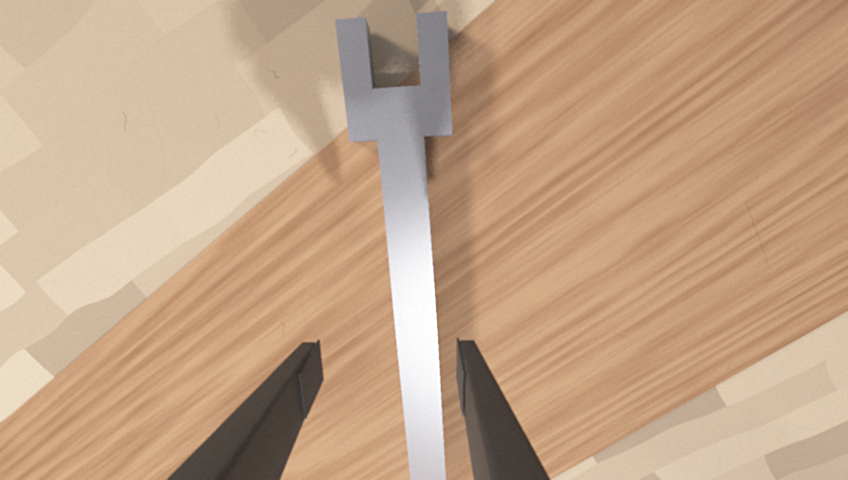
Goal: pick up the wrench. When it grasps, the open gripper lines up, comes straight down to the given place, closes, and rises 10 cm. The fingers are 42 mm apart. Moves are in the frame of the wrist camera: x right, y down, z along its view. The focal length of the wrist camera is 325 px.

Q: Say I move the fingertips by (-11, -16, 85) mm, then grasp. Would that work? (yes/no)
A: no

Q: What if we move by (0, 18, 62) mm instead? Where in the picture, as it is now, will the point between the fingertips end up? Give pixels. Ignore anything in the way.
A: (402, 350)

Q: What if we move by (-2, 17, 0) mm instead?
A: (382, 411)

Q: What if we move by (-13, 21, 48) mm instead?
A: (372, 365)
